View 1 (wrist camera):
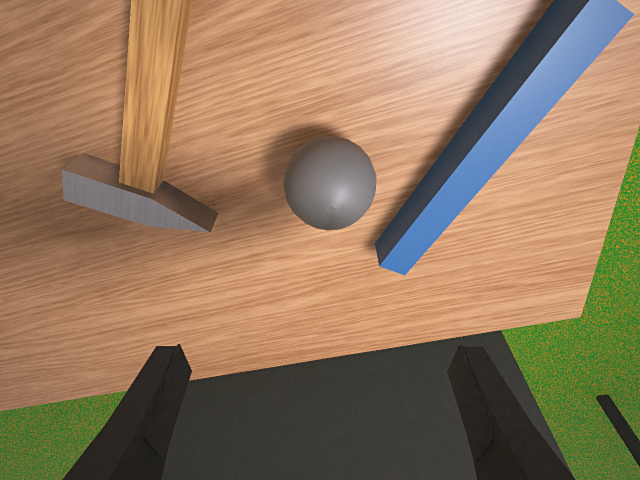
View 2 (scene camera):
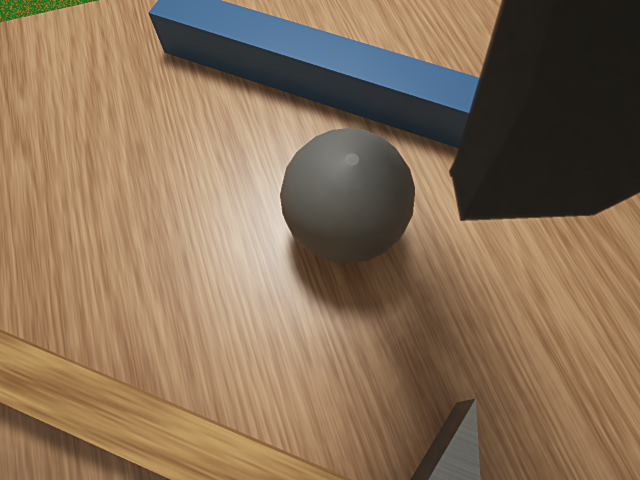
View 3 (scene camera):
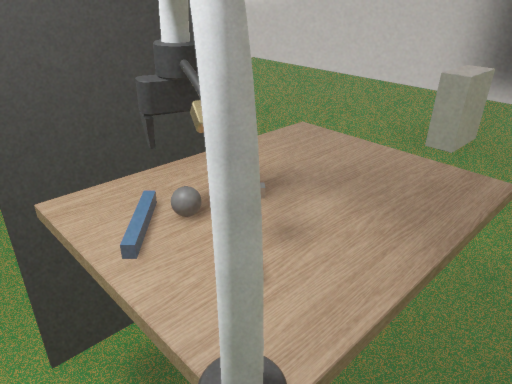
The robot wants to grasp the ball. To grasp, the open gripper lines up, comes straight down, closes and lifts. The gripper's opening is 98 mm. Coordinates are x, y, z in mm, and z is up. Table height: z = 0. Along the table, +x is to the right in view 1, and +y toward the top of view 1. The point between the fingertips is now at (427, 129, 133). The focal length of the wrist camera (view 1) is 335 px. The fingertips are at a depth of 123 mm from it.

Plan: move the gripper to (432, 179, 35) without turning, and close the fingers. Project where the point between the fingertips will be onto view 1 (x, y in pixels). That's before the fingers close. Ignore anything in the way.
(329, 125)

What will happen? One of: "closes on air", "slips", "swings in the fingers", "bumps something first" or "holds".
closes on air

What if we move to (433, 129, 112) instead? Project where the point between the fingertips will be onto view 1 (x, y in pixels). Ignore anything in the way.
(334, 313)

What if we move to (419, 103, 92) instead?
(304, 313)

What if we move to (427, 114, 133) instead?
(319, 378)

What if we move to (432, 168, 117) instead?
(334, 248)
